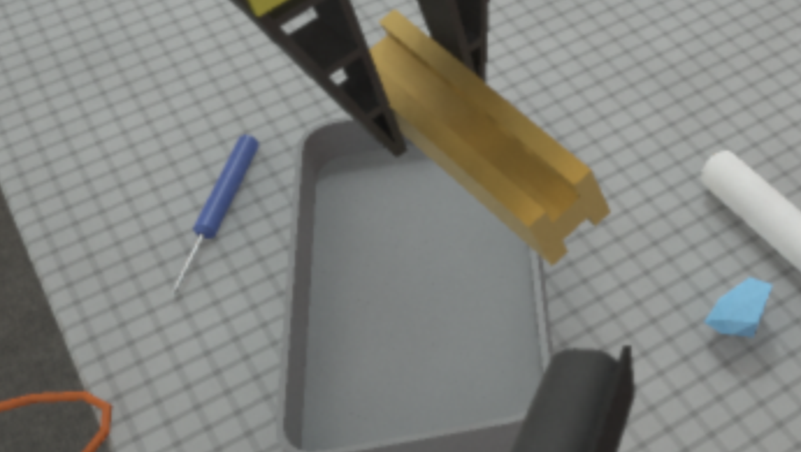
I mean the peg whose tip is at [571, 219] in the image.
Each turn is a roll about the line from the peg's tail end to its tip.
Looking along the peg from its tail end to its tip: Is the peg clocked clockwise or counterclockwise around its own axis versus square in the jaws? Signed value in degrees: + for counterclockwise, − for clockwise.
-9
